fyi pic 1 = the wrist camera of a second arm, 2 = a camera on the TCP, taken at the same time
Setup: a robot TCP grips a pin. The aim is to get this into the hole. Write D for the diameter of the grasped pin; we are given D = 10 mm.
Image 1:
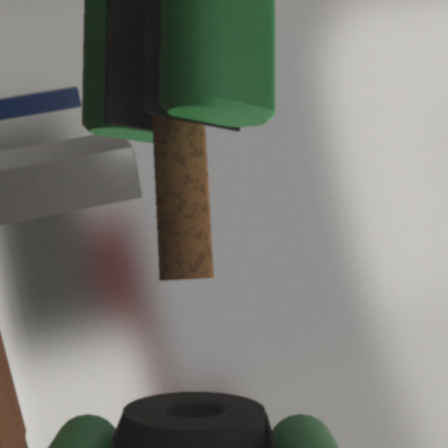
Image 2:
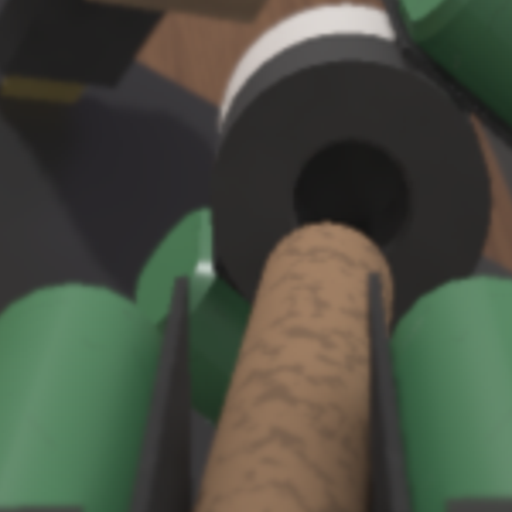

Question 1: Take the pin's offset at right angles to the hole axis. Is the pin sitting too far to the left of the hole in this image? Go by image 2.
Yes

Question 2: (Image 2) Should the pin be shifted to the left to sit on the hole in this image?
No

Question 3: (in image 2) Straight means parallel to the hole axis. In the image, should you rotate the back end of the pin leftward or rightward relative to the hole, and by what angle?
Rightward, 5°
